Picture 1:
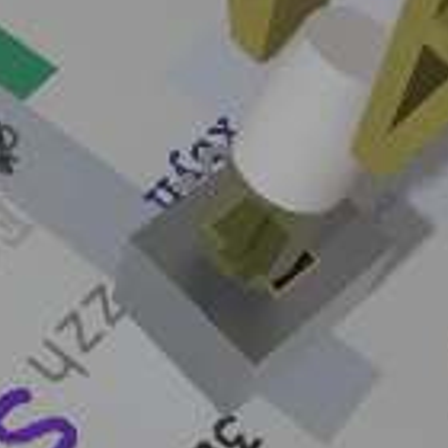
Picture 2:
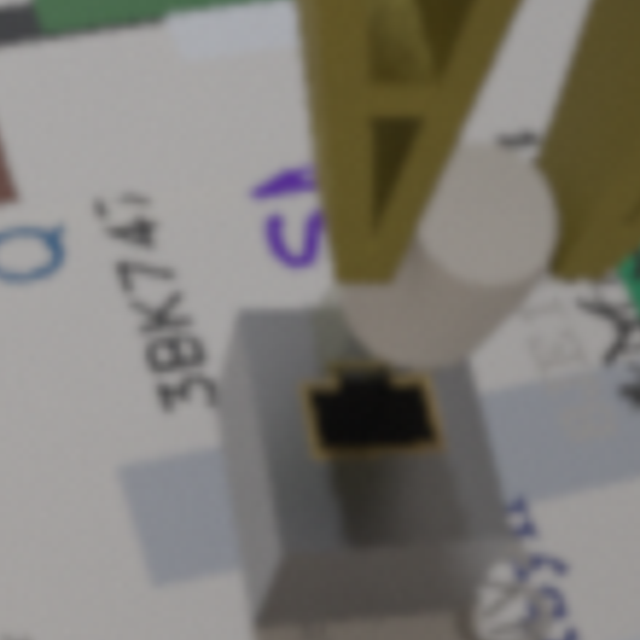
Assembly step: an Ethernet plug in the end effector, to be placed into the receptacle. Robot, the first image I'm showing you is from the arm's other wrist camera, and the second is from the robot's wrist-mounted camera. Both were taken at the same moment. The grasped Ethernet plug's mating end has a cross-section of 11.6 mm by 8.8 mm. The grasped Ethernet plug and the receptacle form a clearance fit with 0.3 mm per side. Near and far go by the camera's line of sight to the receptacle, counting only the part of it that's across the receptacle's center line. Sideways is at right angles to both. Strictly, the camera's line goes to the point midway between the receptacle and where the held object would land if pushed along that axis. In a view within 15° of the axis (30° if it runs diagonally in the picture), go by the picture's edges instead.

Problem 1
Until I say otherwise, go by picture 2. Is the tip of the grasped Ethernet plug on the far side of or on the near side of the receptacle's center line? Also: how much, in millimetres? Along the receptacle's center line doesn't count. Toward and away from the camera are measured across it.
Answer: Far side, 5 mm
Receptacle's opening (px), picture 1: (263, 242)
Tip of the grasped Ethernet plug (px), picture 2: (370, 344)
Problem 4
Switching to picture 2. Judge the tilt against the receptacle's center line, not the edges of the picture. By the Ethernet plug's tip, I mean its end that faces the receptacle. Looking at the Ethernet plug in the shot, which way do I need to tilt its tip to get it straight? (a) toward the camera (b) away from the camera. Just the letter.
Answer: a
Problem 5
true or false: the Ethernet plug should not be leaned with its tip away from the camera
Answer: true
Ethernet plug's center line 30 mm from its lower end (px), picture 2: (467, 232)
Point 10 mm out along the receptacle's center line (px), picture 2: (395, 361)
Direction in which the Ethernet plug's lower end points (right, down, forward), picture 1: [-0.20, 0.67, 0.72]
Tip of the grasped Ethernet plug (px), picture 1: (240, 249)
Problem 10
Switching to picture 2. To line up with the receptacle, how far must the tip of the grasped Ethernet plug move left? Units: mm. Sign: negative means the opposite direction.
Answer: -3
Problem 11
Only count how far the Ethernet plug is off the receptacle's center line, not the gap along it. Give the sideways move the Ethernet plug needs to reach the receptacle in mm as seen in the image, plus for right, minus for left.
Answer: +3 mm
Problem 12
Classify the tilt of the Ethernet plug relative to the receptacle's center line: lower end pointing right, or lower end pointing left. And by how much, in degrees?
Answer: Left, 8°
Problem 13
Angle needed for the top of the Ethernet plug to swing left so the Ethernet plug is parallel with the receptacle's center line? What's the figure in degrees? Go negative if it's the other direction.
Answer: 8
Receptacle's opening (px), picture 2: (372, 416)
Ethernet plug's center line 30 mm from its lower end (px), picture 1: (341, 75)
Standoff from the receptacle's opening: 4 mm
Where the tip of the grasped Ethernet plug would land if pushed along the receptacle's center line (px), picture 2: (361, 368)
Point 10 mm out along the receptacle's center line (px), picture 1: (280, 201)
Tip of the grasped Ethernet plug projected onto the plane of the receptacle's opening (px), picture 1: (233, 266)
